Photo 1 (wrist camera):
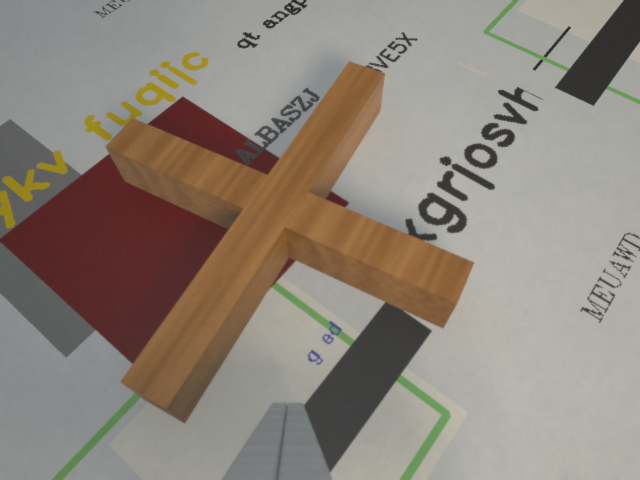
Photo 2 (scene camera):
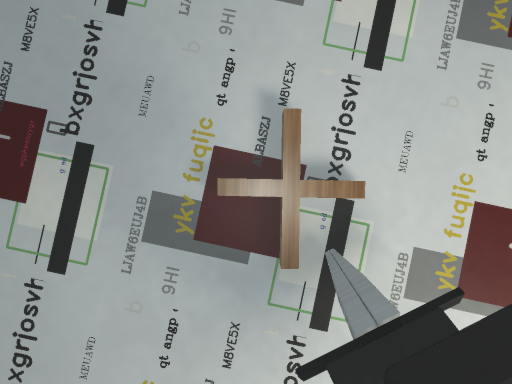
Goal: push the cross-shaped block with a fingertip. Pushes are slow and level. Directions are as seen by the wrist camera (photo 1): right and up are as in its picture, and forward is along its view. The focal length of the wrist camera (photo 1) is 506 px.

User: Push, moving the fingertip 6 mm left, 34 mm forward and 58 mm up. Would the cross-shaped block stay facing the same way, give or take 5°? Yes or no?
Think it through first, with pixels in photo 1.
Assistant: The push goes from (288, 427) to (276, 216).
In photo 1, it goes mostly up.
The center of mass is at (278, 217).
The push's line passes through the center of mass.
Pushing up, through the center of mass, slides it with almost no turn.
Answer: Yes

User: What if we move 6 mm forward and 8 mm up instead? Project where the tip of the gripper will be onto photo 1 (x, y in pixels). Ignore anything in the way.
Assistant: (289, 393)

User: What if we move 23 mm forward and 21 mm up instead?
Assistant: (293, 335)
